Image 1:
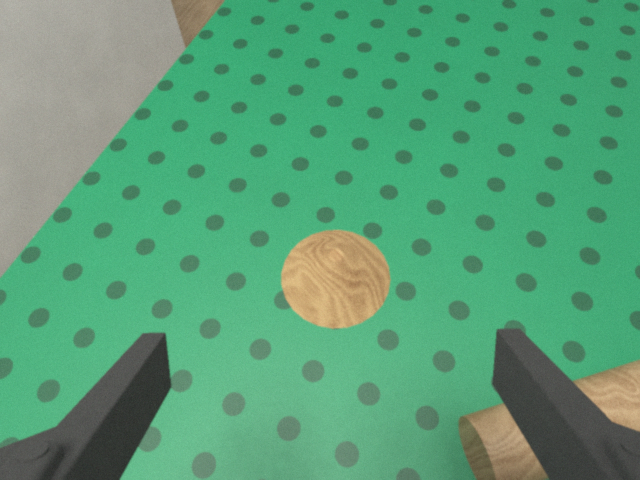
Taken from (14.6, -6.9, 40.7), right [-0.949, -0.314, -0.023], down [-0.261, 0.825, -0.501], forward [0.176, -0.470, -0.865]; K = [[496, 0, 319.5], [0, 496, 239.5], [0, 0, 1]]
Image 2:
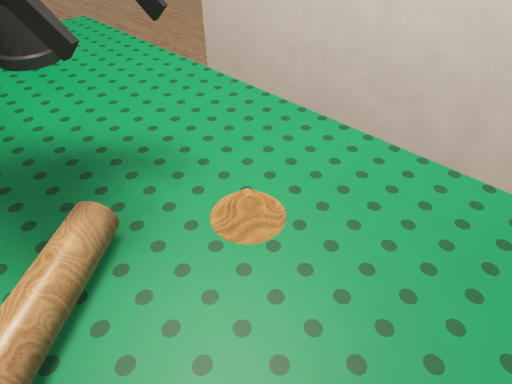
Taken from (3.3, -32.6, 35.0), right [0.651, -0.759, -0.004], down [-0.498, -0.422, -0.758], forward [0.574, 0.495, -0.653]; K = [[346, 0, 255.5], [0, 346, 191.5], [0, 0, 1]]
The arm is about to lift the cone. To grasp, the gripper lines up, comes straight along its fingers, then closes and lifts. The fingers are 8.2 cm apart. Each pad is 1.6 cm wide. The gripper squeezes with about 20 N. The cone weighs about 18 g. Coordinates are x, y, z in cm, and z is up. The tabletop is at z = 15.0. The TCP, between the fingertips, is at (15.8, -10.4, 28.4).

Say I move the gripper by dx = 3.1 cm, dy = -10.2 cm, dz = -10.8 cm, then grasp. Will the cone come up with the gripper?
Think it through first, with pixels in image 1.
Open fingertips: (259, 226) and (409, 224)
Their height above the table: 2.6 cm
Way in: clear.
Between the pads: nothing. They close 0.2 cm to the side of it.
Answer: No.

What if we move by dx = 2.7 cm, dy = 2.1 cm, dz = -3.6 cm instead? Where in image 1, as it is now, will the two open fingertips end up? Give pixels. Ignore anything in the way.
(91, 433) and (360, 431)
